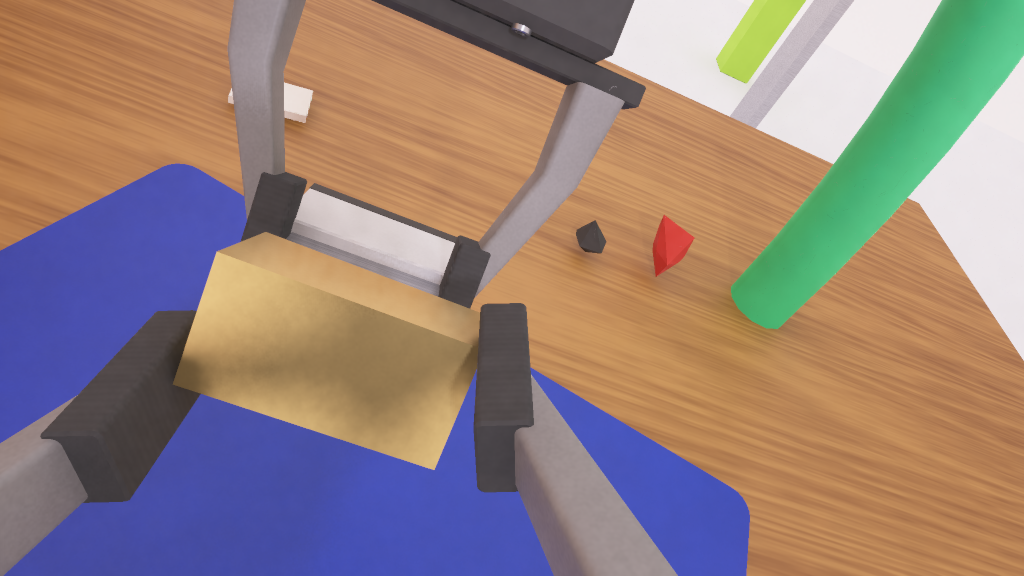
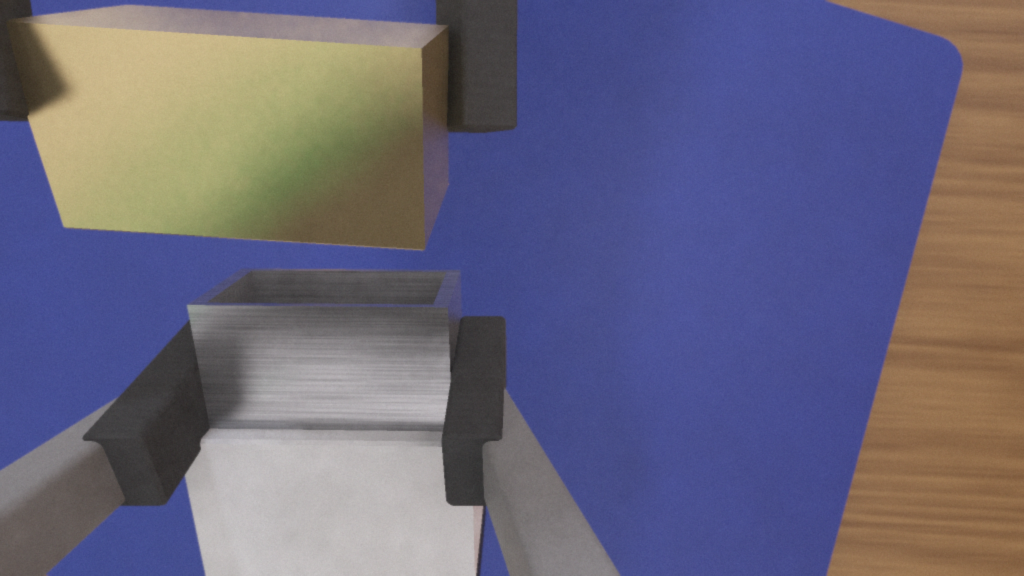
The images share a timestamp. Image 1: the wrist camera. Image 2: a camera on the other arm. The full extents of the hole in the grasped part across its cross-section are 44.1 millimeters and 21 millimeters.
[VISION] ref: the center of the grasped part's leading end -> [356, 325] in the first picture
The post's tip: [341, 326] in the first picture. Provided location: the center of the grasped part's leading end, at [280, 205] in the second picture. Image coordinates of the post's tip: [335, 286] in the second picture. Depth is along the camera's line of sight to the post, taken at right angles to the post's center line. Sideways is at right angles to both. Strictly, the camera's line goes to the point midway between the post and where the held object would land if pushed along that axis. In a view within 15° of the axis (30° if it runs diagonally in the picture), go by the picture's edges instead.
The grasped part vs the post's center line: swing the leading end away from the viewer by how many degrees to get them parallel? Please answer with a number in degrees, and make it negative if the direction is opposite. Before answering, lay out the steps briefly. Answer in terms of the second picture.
If it were straight, the grasped part would be seen about 79° from end-on
It's seen about 69° from end-on
Its rear end leans 79 - 69 = 10° toward the viewer, so its leading end points away from the viewer
Final answer: -10

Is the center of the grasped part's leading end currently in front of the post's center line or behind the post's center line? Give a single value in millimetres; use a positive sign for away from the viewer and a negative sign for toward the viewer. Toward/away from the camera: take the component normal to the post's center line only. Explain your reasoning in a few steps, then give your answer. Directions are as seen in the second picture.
The second picture: leading end at [280, 205], post at [335, 286]
The first picture: leading end at [356, 325], post at [341, 326]
Let g be the gap along the axis, d the offset away from the second picture's camera, and s the offset to the right in the second picture
s ≈ -7.2 mm
In the second picture it looks 13.0 mm out along the axis: 0.95 g + 0.32 d + 0.01 s = 13.0
In the first picture it looks -1.3 mm out along the axis: 0.48 g + 0.8 d + 0.36 s = -1.3
Solving: g = 16.6 mm, d = -8.3 mm
Final answer: -8.3

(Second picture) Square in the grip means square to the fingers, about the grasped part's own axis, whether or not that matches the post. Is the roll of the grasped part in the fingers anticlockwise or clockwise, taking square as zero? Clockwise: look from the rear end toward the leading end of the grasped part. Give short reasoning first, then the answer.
Across its leading end, its midline runs from [121, 195] to [438, 215]
Square in the fingers, that would run from [93, 221] to [433, 192]
So it's rolled about 24° clockwise
Final answer: clockwise

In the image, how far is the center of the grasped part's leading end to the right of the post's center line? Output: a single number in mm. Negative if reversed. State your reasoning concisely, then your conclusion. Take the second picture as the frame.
Leading end at [280, 205], post at [335, 286]
Gap along the axis ≈ 16.8 mm
Pushed straight on, it lands at [292, 307]
Its miss has a component of 44.4 px to the left
Scale that way ≈ 6.21 px/mm
Offset = 44.4 / 6.21 = 7.1 mm
Final answer: -7.1

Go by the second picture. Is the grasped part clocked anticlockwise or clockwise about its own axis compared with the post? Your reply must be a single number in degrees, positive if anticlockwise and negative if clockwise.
0
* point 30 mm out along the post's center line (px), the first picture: [311, 392]
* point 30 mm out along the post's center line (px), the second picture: [317, 112]
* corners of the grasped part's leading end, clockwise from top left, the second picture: [64, 229], [166, 169], [448, 187], [425, 251]
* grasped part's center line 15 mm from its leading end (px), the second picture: [266, 106]
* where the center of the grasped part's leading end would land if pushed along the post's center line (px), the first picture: [368, 294]
